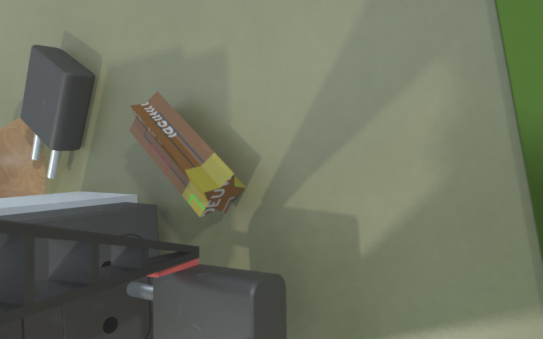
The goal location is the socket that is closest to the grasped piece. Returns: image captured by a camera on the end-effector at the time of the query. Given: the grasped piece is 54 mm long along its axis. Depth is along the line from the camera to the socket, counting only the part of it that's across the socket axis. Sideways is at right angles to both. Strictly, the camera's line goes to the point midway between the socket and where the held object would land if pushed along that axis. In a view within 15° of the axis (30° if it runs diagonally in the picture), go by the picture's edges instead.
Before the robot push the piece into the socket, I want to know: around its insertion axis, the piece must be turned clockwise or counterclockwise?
Counterclockwise
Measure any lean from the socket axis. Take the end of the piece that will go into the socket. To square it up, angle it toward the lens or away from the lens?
Away from the lens
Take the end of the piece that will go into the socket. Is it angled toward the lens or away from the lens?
Toward the lens
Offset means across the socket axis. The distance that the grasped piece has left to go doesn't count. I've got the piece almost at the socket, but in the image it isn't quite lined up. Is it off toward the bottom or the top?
bottom
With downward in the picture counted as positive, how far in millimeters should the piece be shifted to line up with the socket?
-4.1 mm
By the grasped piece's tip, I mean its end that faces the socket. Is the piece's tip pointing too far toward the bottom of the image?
Yes
